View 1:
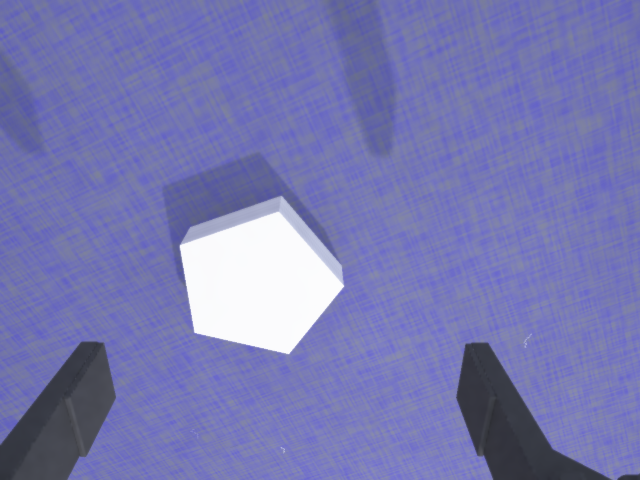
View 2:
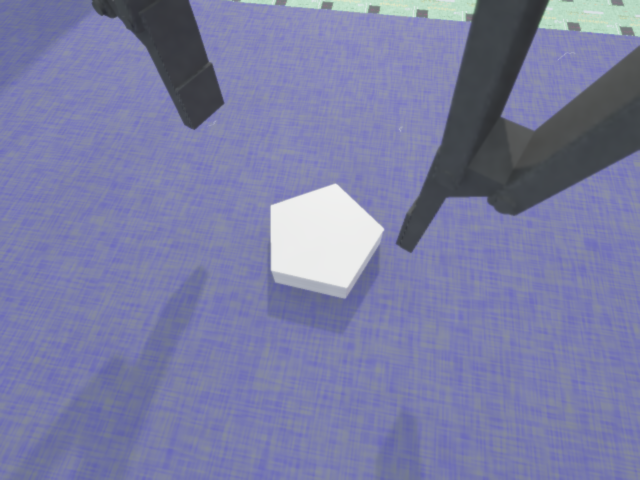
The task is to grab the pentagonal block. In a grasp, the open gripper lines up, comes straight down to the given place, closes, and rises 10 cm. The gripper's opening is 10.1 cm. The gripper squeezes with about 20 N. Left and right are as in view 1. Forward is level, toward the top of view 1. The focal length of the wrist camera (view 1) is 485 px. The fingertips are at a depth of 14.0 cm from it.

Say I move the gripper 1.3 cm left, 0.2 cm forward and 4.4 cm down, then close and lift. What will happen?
It's held firmly, and lifts cleanly.

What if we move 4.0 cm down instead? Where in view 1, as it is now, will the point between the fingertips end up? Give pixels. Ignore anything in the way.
(292, 297)

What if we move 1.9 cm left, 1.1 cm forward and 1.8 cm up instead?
(205, 385)
